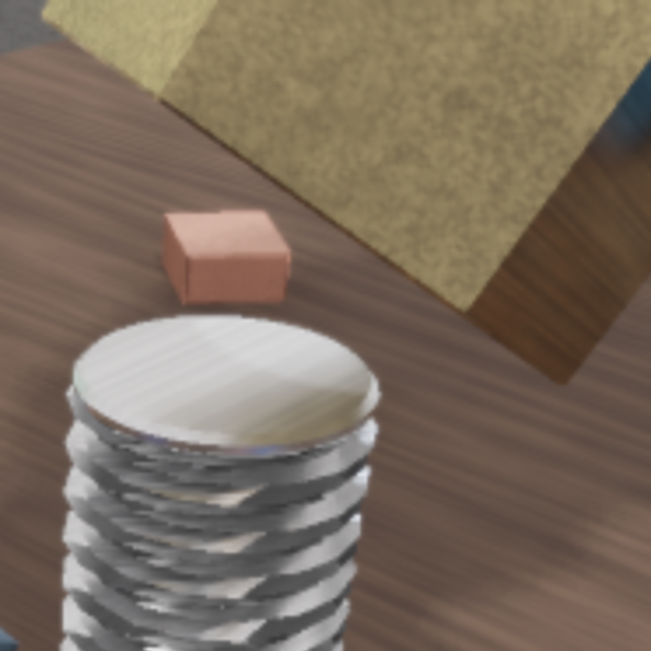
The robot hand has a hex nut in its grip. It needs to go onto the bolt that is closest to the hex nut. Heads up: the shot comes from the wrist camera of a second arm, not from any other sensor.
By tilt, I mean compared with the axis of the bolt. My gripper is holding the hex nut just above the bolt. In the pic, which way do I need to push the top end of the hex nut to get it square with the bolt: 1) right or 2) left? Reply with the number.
2
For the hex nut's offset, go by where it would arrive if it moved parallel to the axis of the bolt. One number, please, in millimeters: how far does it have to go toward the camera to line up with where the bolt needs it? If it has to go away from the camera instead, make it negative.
-2.6 mm
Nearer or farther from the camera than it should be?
nearer
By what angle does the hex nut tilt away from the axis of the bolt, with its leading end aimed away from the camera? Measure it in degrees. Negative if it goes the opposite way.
-17
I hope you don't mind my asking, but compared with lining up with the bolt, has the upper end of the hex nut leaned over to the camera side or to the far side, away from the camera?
Far side
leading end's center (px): [304, 205]
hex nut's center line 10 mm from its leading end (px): [394, 73]
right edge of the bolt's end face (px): [371, 382]
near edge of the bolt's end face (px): [217, 432]
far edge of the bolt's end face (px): [233, 317]
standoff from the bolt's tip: 1.35 cm
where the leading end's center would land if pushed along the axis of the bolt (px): [283, 390]
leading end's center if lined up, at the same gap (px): [242, 189]
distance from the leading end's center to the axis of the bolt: 0.51 cm
